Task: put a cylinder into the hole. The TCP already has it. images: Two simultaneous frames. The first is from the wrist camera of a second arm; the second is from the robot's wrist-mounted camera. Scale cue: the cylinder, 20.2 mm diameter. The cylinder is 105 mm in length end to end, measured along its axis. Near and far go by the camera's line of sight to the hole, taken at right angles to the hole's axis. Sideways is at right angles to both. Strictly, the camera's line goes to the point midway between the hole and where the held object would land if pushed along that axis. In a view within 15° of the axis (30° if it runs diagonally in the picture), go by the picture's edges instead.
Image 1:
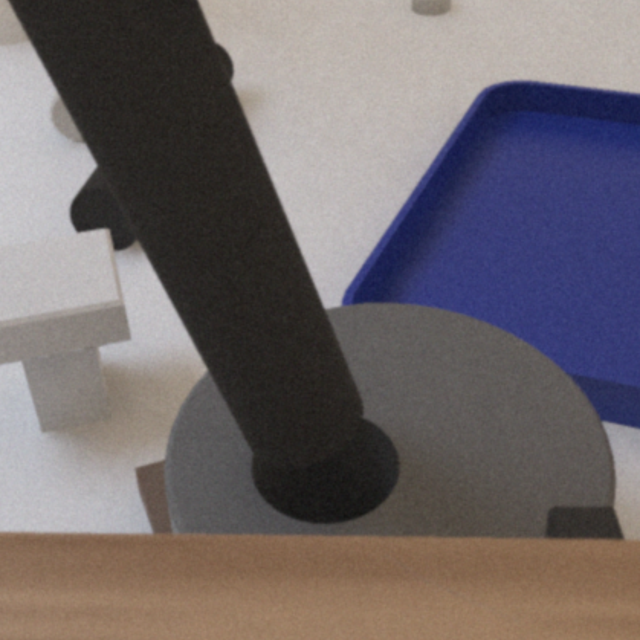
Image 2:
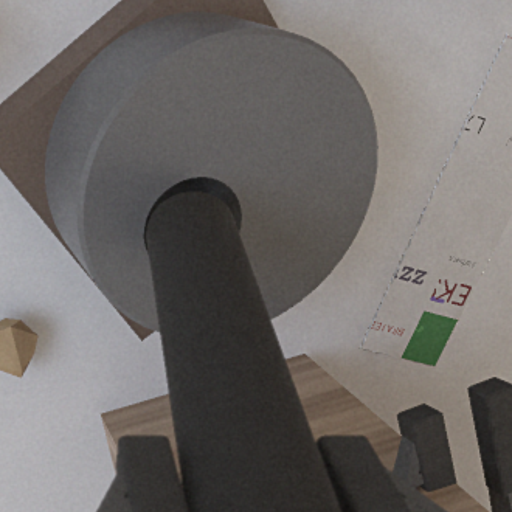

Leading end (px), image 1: (304, 420)
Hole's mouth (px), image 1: (325, 464)
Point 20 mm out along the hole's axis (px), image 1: (324, 381)
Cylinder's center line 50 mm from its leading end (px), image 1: (190, 178)
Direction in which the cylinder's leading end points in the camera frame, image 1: [0.28, 0.67, 0.68]
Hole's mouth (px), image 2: (193, 227)
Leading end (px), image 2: (190, 232)
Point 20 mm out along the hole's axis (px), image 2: (228, 258)
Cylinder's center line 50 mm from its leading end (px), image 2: (219, 350)
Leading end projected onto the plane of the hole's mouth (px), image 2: (177, 221)
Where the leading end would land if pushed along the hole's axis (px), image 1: (305, 450)
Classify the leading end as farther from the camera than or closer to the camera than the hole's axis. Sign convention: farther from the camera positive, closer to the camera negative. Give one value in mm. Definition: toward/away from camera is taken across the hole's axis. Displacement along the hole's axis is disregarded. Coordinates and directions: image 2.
-4
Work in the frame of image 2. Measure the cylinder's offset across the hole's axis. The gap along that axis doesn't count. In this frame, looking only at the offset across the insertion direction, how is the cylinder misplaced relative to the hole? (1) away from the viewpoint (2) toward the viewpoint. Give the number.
2
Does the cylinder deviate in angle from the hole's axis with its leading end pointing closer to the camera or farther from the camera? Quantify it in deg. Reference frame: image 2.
Farther, 9°
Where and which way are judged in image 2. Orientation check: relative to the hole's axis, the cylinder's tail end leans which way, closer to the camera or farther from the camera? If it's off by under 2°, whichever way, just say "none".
Closer
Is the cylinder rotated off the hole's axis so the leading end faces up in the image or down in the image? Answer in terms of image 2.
Up
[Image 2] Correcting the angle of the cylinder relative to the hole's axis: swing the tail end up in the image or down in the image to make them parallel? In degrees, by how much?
Up, 14°
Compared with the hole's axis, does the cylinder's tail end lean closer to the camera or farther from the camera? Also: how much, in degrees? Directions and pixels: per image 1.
Farther, 1°
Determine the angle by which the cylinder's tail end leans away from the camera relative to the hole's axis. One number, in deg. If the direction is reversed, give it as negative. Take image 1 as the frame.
1
